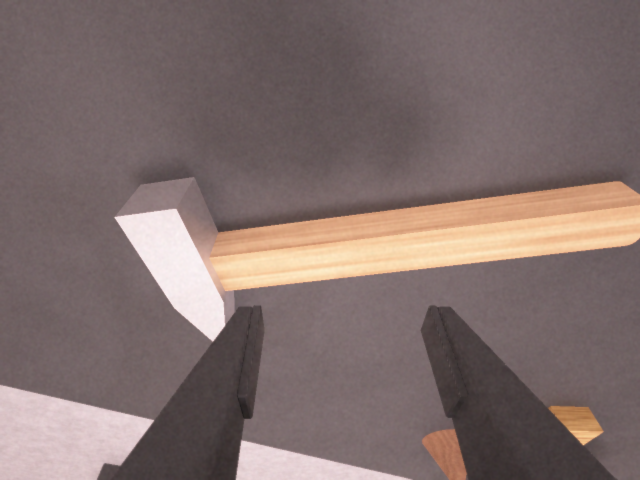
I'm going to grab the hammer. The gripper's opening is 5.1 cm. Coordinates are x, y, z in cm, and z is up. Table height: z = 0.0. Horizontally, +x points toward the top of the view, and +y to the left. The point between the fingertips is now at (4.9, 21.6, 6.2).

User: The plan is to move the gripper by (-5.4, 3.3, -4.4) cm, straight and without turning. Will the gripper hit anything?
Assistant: Yes.

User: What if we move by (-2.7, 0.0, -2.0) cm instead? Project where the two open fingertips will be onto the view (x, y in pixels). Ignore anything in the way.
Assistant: (276, 319) and (398, 319)

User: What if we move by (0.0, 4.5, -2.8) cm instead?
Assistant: (154, 258) and (289, 259)

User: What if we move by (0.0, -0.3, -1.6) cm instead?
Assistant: (278, 279) and (421, 280)
